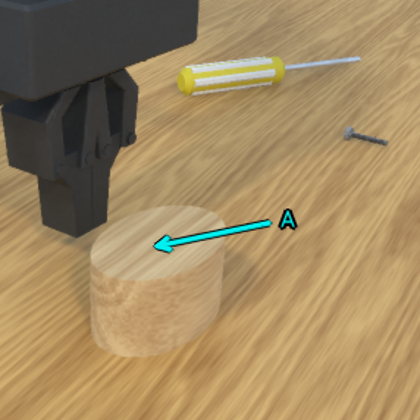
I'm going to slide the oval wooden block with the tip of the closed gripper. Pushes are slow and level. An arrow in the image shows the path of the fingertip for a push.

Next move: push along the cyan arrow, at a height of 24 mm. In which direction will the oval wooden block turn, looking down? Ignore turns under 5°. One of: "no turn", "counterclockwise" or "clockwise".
counterclockwise
